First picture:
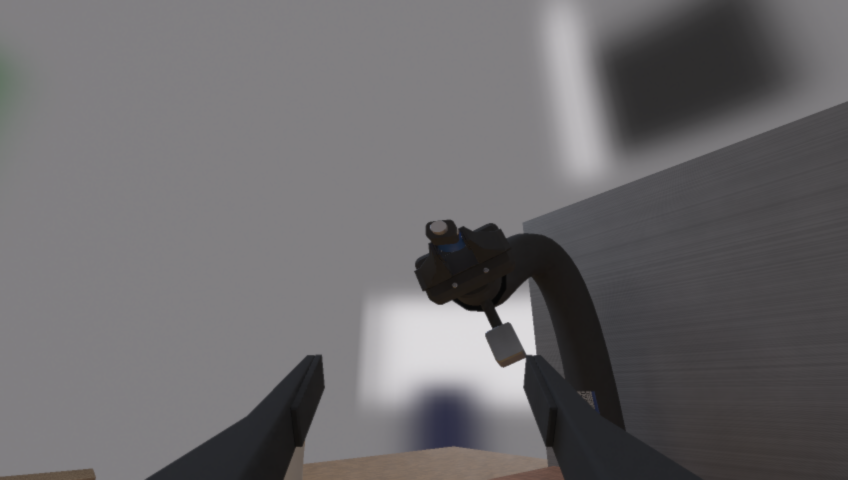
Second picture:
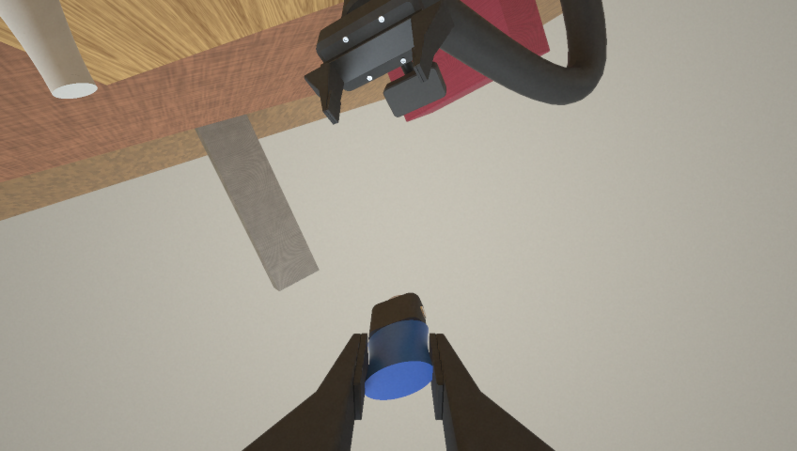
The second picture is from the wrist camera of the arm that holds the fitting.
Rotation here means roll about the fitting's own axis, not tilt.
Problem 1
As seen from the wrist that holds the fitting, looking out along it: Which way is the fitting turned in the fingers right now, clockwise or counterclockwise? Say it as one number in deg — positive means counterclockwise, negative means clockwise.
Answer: 22.0

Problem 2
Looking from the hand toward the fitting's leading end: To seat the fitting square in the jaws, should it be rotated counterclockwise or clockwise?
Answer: clockwise

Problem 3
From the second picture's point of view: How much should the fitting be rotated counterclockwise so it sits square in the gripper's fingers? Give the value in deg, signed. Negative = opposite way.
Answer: -22.0

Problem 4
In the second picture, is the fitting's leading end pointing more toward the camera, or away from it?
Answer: away
